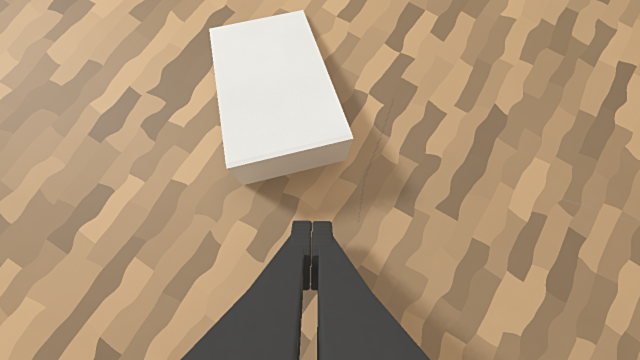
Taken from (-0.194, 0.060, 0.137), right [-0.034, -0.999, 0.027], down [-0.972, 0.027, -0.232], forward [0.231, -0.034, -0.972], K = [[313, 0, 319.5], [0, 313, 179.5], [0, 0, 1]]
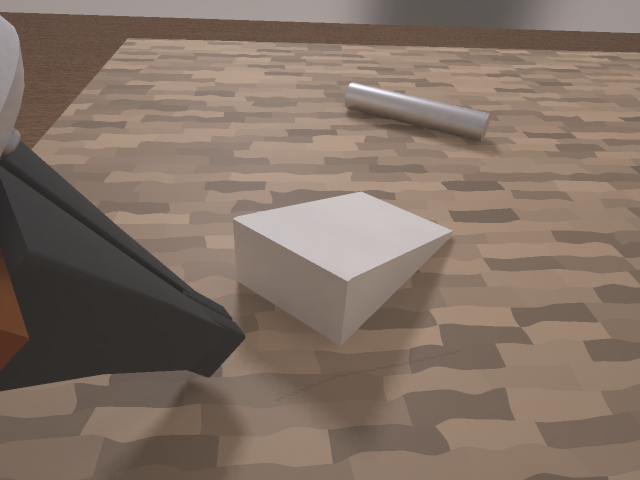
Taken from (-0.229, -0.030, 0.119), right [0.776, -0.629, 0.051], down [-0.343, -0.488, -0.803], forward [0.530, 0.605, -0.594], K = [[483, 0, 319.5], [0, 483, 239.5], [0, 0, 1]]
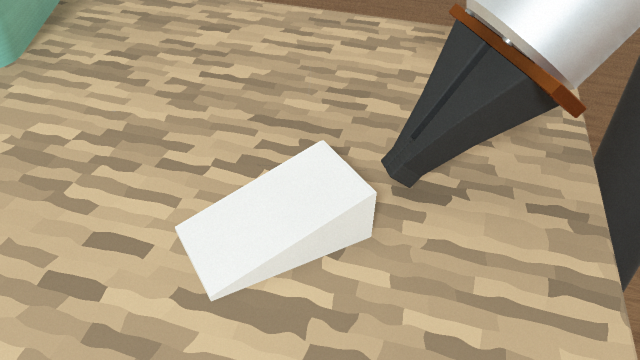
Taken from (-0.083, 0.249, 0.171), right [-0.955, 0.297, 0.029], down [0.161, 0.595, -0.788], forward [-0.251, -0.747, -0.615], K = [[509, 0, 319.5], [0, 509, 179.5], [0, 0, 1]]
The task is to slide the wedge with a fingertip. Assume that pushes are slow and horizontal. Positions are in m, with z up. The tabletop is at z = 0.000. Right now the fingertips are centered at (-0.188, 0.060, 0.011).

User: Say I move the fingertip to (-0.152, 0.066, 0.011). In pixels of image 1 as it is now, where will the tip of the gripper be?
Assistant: (294, 152)

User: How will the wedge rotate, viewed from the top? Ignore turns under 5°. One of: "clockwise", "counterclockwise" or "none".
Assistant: none

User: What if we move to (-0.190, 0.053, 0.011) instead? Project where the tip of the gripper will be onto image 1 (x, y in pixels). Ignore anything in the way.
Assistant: (327, 242)
